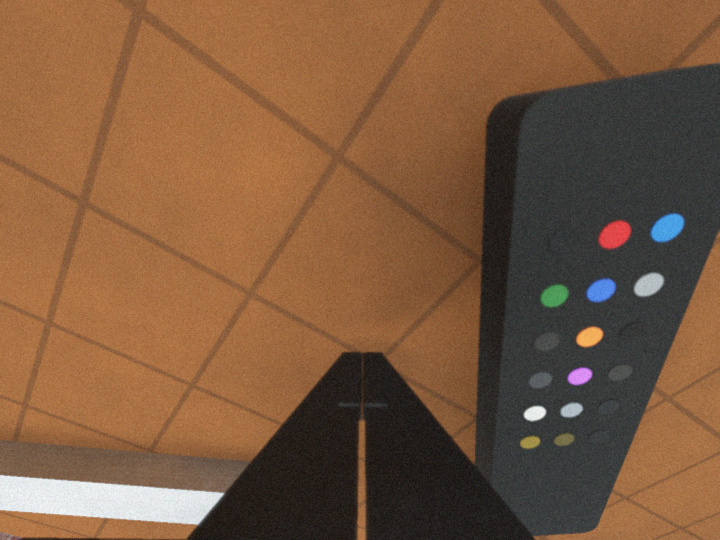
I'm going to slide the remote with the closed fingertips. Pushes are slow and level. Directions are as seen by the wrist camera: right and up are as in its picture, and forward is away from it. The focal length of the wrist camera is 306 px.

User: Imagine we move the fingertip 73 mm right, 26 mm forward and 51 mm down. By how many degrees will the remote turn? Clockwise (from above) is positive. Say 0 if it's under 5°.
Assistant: -17
